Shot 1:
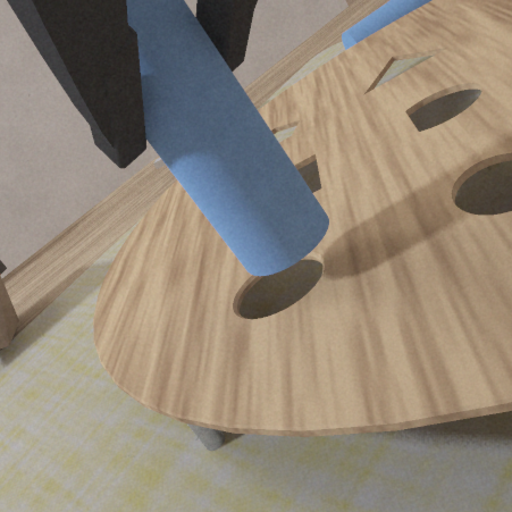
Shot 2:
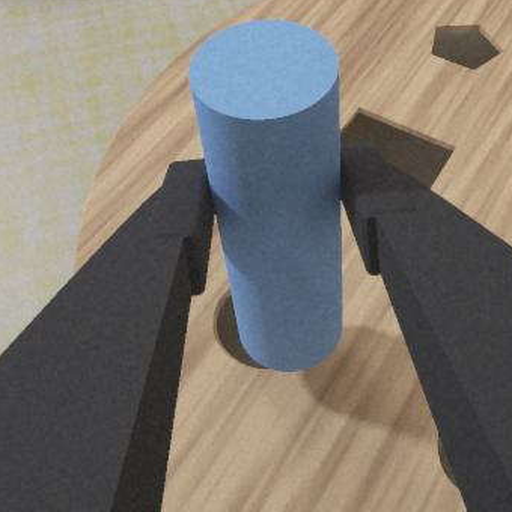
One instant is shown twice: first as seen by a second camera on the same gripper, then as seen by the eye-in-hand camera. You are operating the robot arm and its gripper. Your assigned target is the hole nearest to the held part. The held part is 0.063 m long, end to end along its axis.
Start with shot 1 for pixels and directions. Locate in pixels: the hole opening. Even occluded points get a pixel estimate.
(277, 284)

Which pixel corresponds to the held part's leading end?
(286, 242)

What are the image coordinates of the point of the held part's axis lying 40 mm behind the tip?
(167, 76)

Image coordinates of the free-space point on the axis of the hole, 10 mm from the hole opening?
(254, 248)

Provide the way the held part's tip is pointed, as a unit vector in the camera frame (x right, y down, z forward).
[0.59, 0.71, 0.37]

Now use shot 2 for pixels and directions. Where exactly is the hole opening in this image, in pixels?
(268, 319)

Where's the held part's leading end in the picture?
(290, 324)

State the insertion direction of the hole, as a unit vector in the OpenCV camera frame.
[-0.03, 0.69, 0.73]

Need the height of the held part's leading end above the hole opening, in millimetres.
9.7 mm

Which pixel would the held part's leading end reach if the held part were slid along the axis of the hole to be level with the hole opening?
(290, 350)

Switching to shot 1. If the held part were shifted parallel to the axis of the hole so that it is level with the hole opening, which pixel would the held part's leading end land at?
(308, 278)

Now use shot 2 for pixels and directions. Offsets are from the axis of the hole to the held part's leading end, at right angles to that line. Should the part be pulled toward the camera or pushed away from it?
pushed

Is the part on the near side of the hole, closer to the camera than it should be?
Yes

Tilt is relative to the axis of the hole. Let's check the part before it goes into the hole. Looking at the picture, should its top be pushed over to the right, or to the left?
Right

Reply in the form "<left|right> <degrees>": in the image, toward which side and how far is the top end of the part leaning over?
left 3.7
